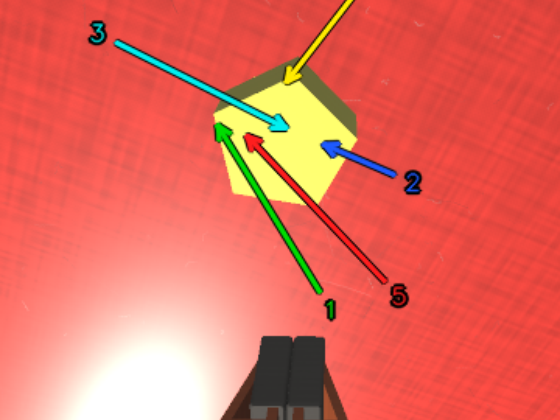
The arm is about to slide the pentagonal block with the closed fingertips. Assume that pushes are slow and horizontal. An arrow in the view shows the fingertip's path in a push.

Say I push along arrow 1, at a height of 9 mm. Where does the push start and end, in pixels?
From [319, 291] to [218, 125]

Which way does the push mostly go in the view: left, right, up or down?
up

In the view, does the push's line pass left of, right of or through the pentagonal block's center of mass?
Left of it

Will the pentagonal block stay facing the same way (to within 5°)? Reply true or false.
false
